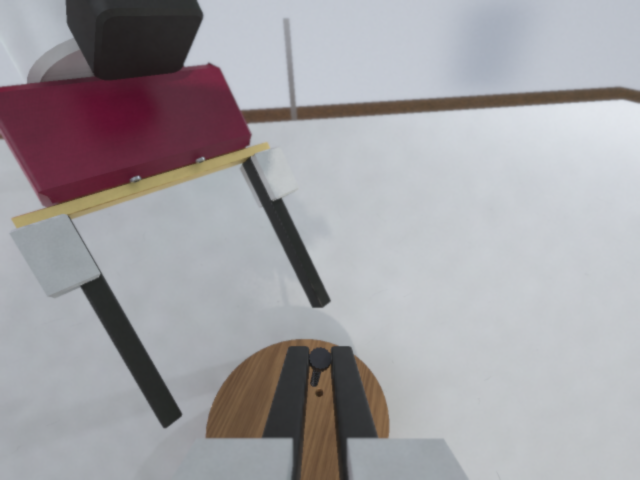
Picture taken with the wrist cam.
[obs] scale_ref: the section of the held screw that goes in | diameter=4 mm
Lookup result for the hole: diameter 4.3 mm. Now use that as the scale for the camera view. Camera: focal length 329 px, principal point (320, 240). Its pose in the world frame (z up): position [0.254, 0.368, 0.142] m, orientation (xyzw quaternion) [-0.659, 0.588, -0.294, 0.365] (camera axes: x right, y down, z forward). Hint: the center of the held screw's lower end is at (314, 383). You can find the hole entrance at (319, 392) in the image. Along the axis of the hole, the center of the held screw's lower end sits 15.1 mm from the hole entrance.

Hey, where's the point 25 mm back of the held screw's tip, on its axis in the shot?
(319, 359)
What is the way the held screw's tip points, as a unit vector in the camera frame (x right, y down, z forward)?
[-0.11, 0.70, 0.71]
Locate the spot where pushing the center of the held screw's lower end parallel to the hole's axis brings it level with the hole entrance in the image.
(315, 400)
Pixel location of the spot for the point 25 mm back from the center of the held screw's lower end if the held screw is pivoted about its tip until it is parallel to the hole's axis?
(311, 349)
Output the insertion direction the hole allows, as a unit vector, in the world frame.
[0.00, 0.00, -1.00]
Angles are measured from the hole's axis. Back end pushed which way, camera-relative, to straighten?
Away from the camera.
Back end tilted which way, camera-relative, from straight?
Toward the camera.
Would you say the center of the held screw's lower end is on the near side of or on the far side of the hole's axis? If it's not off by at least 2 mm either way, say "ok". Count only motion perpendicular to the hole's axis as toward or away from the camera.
near side
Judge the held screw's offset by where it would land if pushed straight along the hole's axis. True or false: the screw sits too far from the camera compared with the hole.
False
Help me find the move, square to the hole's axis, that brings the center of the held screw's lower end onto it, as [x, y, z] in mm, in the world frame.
[4.5, -1.2, 0.0]
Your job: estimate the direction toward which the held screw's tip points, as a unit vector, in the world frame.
[0.17, 0.17, -0.97]
